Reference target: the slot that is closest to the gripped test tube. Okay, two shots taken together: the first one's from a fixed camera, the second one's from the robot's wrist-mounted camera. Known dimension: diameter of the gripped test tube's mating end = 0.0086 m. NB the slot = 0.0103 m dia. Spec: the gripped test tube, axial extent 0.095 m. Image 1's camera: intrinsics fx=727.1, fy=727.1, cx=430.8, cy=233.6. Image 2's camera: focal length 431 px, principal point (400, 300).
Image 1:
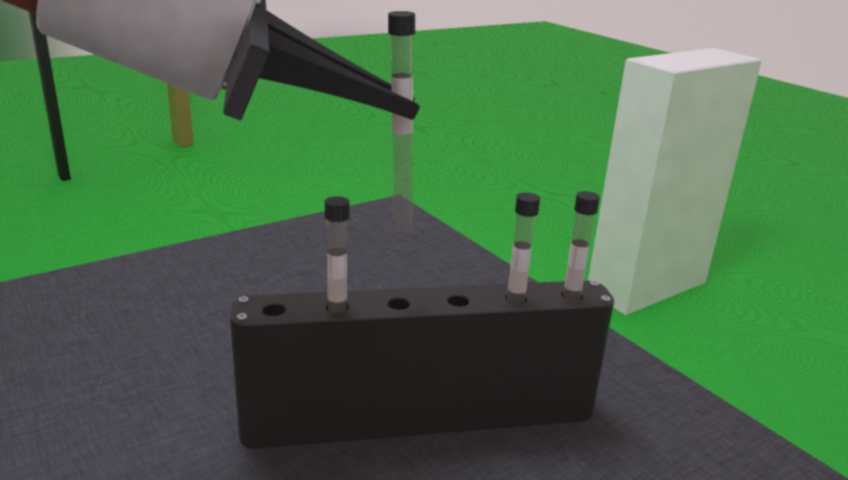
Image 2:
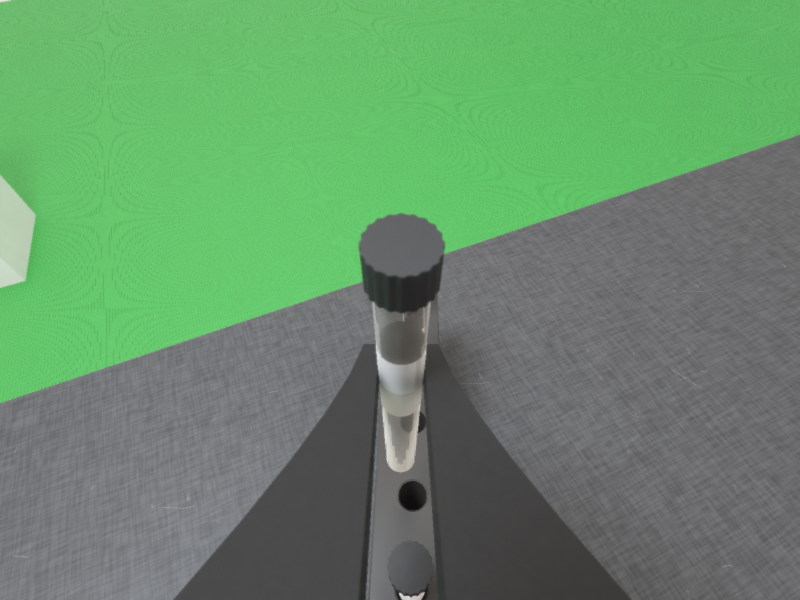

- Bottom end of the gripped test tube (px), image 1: (403, 229)
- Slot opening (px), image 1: (398, 303)
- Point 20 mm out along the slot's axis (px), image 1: (400, 265)
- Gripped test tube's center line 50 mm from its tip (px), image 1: (402, 124)
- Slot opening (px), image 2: (412, 495)
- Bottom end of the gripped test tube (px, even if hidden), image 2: (400, 458)
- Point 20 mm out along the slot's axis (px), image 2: (412, 479)
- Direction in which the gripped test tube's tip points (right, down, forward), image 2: [0.00, 0.58, 0.82]
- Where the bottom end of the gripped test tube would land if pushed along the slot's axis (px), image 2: (403, 491)
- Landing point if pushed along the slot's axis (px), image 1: (400, 299)

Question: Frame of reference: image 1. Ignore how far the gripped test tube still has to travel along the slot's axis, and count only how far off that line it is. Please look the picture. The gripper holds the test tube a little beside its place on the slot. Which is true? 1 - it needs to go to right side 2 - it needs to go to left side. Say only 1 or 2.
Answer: 2

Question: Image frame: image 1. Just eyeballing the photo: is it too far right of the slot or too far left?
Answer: It's too far right.

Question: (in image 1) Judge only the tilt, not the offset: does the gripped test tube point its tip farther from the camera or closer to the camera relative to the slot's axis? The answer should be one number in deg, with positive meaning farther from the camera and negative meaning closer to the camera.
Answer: +2

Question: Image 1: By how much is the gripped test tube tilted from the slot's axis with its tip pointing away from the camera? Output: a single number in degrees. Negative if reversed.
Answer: +2

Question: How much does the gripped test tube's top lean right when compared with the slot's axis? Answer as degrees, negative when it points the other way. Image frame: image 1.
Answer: -3

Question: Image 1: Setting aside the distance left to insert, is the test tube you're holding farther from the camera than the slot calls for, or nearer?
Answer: Farther
